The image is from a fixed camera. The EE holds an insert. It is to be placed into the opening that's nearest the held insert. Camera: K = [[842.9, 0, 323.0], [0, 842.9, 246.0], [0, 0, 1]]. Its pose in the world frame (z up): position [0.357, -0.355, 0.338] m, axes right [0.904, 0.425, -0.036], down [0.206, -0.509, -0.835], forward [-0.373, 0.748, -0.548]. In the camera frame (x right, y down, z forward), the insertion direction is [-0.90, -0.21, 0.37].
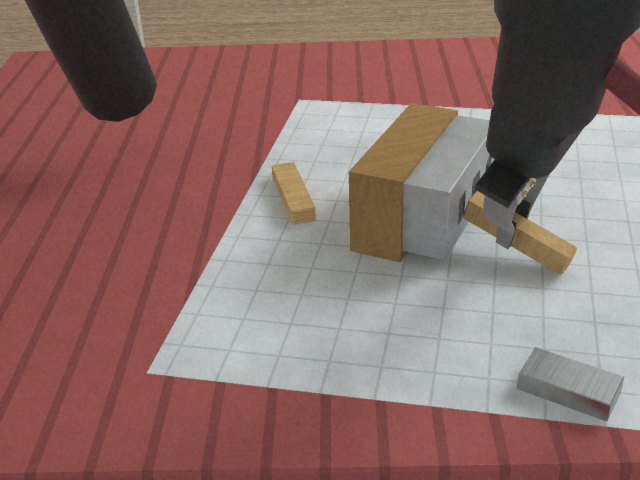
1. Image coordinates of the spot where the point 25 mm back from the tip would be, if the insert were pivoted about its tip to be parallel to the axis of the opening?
[504, 210]
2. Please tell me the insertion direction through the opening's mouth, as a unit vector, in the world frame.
[-1.00, 0.00, 0.00]
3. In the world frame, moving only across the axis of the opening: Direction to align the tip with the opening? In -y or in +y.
-y
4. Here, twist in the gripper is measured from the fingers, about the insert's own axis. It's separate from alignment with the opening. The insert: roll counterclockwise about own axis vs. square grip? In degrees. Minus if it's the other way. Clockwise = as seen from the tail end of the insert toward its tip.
-16
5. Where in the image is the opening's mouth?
[461, 207]
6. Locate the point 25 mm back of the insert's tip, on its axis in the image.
[500, 221]
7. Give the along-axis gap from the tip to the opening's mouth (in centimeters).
0.3
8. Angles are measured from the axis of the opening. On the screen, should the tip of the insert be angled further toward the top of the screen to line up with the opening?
No
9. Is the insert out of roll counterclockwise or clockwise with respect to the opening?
counterclockwise
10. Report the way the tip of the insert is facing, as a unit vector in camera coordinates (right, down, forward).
[-0.80, -0.51, 0.32]
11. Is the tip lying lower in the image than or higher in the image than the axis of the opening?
higher
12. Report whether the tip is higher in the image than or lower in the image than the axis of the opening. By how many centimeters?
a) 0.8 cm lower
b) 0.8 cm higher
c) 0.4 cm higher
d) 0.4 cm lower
c
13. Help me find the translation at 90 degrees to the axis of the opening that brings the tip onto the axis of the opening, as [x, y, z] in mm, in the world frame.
[0.0, -7.5, 0.1]
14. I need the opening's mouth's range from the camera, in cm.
60.0 cm
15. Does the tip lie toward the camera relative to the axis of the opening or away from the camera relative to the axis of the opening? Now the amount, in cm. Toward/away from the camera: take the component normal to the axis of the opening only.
Unclear from this view: probably between 0.3 cm toward and 1.0 cm away. I'd look again from closer, or from another side.
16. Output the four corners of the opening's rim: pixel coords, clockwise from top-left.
[465, 191], [463, 215], [458, 224], [459, 200]
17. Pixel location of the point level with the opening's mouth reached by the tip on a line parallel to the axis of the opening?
[465, 203]
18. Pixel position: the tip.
[469, 203]
